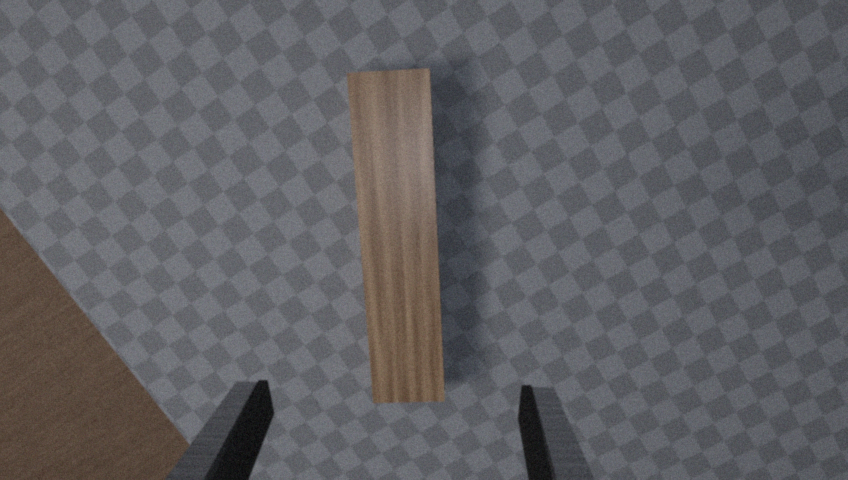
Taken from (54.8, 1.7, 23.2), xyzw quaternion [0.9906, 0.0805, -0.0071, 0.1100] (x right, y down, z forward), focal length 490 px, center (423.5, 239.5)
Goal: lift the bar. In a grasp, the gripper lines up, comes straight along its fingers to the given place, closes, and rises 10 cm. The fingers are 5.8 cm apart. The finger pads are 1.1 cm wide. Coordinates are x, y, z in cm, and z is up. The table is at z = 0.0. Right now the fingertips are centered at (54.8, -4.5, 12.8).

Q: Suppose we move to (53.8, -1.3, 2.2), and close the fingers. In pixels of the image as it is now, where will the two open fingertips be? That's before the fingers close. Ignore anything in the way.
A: (338, 197) and (472, 197)

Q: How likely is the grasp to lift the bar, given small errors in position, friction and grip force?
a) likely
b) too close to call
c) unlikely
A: c

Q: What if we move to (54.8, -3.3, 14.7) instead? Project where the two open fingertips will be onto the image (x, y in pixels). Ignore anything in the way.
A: (246, 389) and (547, 395)

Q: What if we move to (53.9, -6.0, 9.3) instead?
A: (277, 373) and (463, 377)

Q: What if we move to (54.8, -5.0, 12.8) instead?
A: (270, 413) and (515, 418)
